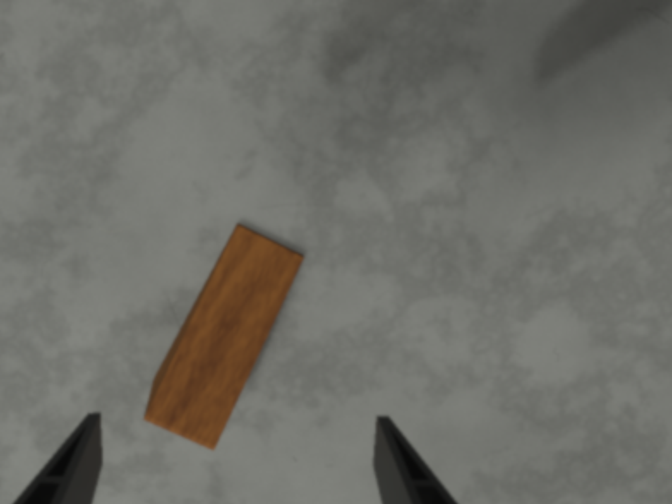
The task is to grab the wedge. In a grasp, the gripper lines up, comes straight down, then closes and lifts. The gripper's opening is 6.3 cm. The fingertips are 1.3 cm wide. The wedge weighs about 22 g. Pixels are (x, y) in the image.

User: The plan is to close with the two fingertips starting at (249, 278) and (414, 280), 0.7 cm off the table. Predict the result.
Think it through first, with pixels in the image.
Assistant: Way in: a finger hits the wedge at (241, 297).
Answer: A finger hits the wedge on the way in.
